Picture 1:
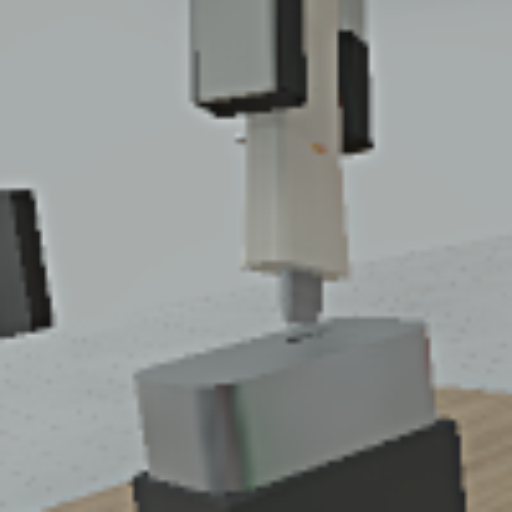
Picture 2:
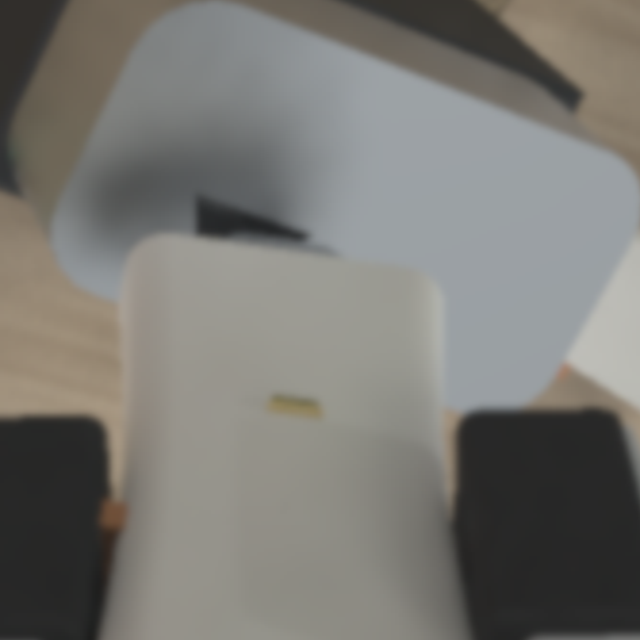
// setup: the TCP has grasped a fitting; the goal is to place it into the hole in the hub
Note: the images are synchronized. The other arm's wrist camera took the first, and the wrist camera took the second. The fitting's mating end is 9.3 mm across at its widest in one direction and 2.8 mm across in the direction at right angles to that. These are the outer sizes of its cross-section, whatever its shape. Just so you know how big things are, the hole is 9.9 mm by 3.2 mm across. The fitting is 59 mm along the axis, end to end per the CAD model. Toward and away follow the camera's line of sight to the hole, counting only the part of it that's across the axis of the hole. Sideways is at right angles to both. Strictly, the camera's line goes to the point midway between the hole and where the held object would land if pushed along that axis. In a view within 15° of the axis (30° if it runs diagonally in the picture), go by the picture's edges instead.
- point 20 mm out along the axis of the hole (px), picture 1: (292, 204)
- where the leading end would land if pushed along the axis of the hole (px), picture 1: (300, 337)
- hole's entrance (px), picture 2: (245, 233)
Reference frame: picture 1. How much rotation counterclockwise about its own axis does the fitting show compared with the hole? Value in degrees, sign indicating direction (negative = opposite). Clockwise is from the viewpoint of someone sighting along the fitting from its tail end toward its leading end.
19
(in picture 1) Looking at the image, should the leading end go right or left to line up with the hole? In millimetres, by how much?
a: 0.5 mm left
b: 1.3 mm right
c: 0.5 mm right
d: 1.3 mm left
b
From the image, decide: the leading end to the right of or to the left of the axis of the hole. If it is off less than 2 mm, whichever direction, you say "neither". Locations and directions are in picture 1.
neither
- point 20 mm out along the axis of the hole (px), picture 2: (340, 371)
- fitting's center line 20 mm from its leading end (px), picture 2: (282, 404)
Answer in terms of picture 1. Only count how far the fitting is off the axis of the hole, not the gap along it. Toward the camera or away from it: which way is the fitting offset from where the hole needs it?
Toward
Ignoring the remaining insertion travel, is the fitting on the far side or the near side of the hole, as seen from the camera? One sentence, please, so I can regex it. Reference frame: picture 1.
It is on the near side.
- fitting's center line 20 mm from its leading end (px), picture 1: (295, 194)
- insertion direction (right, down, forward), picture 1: [0.13, 0.96, 0.23]
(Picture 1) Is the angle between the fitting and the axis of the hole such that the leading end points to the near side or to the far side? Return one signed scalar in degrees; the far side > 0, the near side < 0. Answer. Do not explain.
-17
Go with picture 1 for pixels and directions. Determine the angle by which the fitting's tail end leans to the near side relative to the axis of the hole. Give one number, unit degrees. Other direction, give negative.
-17
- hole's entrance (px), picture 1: (308, 335)
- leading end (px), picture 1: (298, 324)
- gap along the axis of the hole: 2.1 mm
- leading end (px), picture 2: (279, 250)
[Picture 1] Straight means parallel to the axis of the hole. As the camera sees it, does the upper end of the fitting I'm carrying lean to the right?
Yes
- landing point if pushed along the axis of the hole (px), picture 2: (270, 237)
